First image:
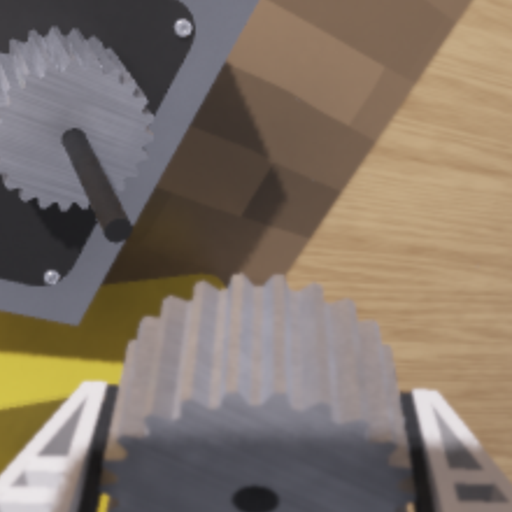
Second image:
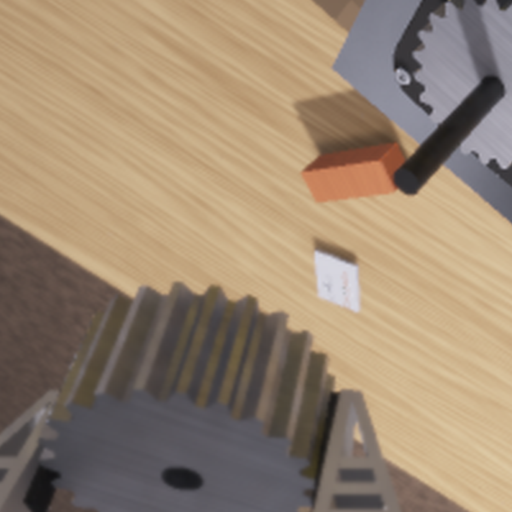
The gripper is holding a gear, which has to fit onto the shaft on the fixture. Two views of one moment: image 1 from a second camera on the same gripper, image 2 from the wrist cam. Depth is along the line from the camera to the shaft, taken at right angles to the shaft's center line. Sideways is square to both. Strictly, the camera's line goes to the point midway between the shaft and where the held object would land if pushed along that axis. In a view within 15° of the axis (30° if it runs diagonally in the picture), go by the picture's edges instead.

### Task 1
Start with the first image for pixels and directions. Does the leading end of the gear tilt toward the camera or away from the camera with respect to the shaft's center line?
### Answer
Away

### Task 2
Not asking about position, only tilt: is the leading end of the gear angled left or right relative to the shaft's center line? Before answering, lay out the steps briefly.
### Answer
Leading end at (258, 378)
20 mm back along its center line: (255, 494)
If it were straight, that would be at (321, 486)
The difference has a component of 61.4 px left
At about 7.94 px/mm, that's 61.4 / 7.94 = 7.7 mm
Its rear end leans asin(7.7 / 20) = 23° that way, so its leading end points right
=> Right

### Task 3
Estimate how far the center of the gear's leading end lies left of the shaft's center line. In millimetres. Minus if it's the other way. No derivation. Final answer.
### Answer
-9.1

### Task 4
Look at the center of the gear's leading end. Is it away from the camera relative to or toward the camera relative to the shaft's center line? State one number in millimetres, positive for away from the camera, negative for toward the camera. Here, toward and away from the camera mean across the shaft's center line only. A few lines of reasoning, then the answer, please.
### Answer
The first image: leading end at (258, 378), shaft at (118, 230)
The second image: leading end at (213, 374), shaft at (406, 182)
Let g be the gap along the axis, d the offset away from the first image's camera, and s the offset to the right in the first image
s ≈ 9.1 mm
In the first image it looks 28.2 mm out along the axis: 0.6 g + 0.8 d - 0.04 s = 28.2
In the second image it looks 43.6 mm out along the axis: 0.71 g - 0.39 d + 0.59 s = 43.6
Solving: g = 52.0 mm, d = -3.3 mm
=> -3.3

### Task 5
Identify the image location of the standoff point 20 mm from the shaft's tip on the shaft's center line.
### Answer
(148, 291)

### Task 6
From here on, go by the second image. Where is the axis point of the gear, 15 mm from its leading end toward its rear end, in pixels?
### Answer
(191, 447)

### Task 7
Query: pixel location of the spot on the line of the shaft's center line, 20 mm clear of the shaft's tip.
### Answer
(351, 241)

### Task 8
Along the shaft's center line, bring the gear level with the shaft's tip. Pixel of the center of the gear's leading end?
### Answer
(375, 200)

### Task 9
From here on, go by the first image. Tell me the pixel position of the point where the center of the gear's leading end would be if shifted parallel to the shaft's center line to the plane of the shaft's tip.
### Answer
(152, 195)

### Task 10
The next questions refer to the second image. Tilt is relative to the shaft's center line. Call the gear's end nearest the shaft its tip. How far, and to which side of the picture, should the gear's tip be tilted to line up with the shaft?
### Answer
19° to the right

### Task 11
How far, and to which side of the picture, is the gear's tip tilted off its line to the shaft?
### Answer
19° to the left
